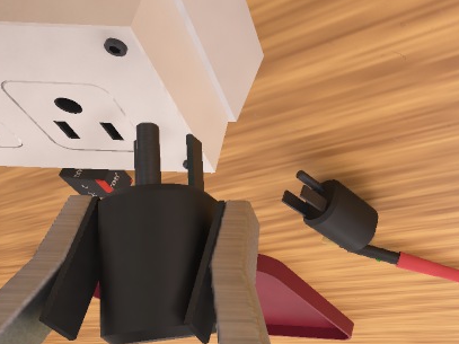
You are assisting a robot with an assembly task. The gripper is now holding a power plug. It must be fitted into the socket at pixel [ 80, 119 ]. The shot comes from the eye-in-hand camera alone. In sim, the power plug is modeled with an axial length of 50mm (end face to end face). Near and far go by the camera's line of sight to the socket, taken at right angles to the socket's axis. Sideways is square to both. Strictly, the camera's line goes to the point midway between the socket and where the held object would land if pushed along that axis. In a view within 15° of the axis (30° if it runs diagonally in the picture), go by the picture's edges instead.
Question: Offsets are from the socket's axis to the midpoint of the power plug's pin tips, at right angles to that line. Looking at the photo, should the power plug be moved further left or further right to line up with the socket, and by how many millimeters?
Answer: Further left, 17.6 mm
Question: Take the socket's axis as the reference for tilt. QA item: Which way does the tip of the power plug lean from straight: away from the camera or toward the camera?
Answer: The tip leans 9.4° toward the camera.
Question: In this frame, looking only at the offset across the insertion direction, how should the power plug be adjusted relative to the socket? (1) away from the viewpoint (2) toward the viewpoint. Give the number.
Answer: 1
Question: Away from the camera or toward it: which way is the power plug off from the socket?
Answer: toward
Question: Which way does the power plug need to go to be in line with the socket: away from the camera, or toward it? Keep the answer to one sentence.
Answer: It needs to go away from the camera.
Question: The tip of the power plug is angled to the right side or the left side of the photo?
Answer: It is angled to the left side.
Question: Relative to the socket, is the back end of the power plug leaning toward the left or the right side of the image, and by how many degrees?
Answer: Toward the right side, 17.8 degrees
